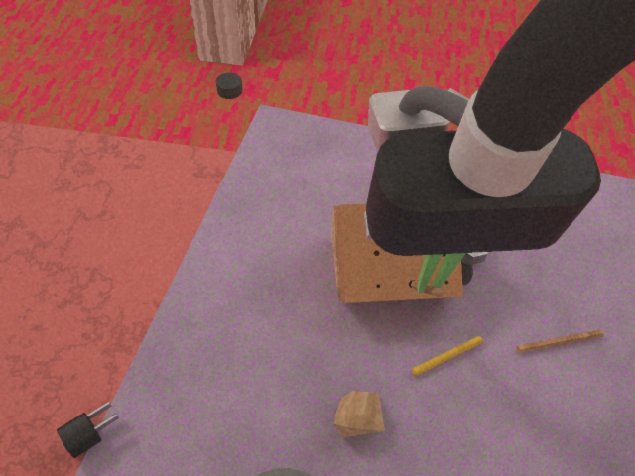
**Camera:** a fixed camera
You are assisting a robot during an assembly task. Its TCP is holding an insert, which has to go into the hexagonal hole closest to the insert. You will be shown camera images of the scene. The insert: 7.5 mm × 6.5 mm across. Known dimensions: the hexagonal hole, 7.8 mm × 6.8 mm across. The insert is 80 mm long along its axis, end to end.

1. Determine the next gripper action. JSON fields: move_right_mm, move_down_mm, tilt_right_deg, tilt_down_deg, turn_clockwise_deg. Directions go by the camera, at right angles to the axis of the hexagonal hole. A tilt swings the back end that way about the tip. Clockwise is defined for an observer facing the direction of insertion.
{"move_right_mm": 0.0, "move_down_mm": -0.1, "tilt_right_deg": 0, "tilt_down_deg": 0, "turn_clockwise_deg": 0}
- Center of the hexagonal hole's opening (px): [412, 284]
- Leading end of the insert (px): [414, 284]
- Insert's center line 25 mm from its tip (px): [421, 286]
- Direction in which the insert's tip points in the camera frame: [-0.06, 0.01, 1.00]
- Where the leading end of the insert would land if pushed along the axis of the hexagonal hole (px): [412, 284]
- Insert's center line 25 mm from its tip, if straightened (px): [421, 286]
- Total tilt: 0 degrees
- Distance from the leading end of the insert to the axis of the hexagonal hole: 0.1 mm
